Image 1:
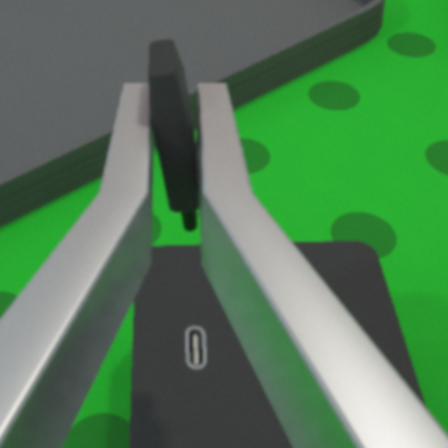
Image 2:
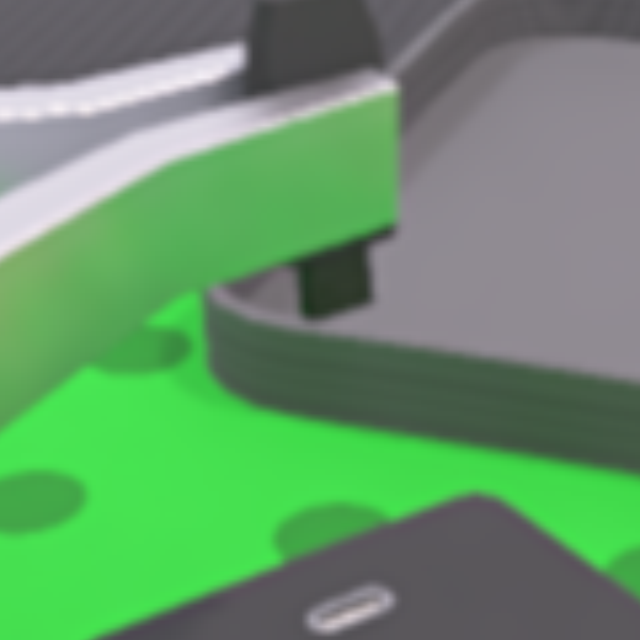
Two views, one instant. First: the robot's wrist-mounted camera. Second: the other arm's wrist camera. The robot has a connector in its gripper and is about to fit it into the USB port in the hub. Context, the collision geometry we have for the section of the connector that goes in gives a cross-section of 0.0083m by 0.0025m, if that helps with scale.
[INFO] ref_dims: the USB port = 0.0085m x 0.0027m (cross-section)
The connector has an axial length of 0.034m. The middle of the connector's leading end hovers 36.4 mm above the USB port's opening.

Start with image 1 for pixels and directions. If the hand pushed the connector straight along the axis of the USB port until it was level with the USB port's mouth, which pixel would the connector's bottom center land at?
(195, 346)

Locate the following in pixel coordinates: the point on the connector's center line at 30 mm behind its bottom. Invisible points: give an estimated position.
(165, 76)

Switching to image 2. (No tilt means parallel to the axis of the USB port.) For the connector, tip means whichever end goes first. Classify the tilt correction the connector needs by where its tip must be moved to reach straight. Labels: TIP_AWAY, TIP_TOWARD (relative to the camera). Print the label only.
TIP_AWAY

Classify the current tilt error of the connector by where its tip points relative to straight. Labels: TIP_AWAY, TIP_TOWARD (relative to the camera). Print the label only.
TIP_TOWARD

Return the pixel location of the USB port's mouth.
(350, 609)

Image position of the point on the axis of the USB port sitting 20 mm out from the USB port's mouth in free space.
(343, 451)

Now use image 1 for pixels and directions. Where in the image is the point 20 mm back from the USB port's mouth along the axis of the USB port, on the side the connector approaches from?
(193, 279)

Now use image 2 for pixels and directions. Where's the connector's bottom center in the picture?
(338, 311)

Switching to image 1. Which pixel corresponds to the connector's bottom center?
(190, 215)

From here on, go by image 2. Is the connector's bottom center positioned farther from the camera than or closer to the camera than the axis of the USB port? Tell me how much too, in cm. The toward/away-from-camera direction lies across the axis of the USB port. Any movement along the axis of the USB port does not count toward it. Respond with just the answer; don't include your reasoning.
0.0 cm

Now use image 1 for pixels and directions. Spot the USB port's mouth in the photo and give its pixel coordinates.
(195, 347)

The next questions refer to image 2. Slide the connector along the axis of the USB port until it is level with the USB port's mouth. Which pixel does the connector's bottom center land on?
(351, 609)

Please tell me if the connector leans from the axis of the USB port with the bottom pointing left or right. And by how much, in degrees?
Right, 3.1 degrees

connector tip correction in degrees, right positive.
-3.1

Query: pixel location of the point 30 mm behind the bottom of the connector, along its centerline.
(309, 24)
